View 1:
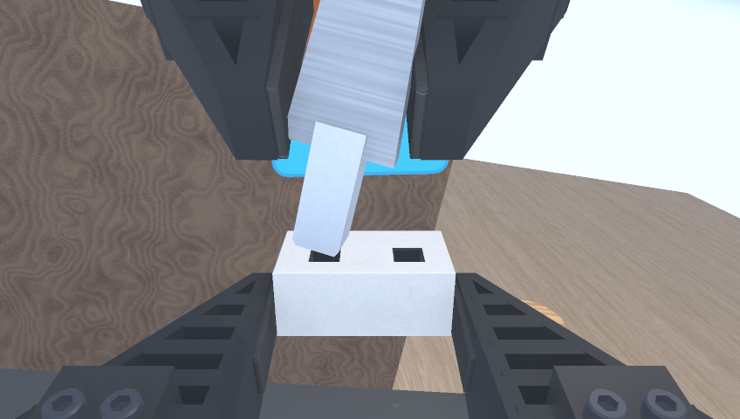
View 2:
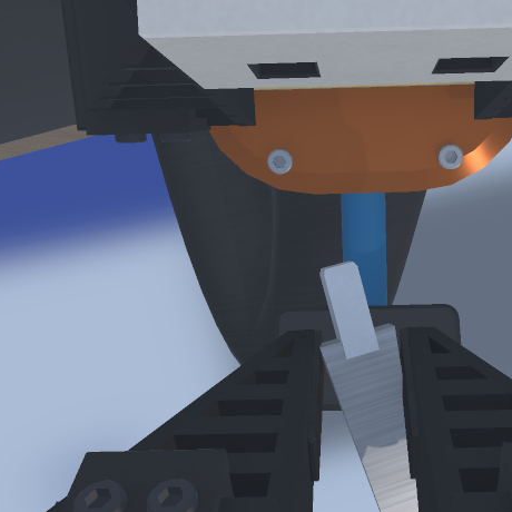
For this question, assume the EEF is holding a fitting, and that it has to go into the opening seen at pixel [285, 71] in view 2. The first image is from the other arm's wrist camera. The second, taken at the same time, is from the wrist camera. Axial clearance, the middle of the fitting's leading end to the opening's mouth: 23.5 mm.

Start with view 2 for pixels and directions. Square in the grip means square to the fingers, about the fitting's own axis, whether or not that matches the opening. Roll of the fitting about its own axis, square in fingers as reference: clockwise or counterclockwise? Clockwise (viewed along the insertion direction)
Clockwise
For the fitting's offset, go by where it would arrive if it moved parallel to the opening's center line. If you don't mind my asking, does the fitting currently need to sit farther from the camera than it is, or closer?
closer
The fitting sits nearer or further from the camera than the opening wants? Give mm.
Further, 43 mm.
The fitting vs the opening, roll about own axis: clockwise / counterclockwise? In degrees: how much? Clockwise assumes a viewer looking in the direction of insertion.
Clockwise, 11°
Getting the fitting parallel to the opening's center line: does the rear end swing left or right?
Left
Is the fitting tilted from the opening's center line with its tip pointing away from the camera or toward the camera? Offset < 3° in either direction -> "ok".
ok
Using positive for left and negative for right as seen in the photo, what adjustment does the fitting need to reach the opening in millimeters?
+6 mm
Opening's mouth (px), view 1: [325, 254]
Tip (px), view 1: [320, 243]
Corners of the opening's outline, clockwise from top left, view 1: [312, 248], [339, 248], [338, 261], [310, 261]
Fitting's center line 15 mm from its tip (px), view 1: [345, 130]
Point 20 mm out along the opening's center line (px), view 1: [322, 169]
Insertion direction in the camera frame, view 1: [0.00, 0.93, 0.37]
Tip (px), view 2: [336, 265]
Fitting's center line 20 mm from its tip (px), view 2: [365, 374]
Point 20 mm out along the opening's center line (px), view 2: [292, 264]
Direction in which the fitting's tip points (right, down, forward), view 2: [-0.25, -0.96, -0.08]
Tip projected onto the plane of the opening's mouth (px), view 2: [332, 127]
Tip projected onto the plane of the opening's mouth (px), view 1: [325, 389]
